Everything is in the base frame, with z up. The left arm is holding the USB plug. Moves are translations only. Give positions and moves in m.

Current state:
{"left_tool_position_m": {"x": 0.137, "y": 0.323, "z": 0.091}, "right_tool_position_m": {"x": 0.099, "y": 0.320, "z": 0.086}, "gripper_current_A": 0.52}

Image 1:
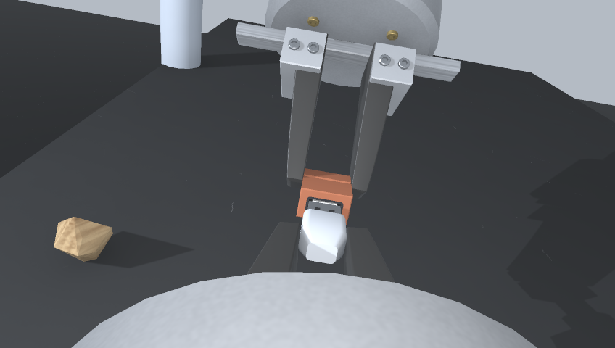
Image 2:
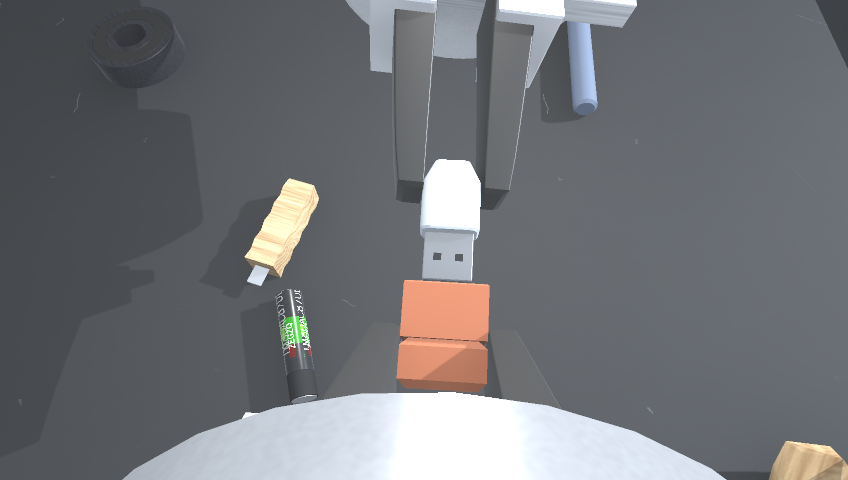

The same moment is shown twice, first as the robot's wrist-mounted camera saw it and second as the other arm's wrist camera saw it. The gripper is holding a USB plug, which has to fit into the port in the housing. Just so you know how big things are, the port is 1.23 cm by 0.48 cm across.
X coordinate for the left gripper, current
0.137 m

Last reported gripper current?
0.52 A
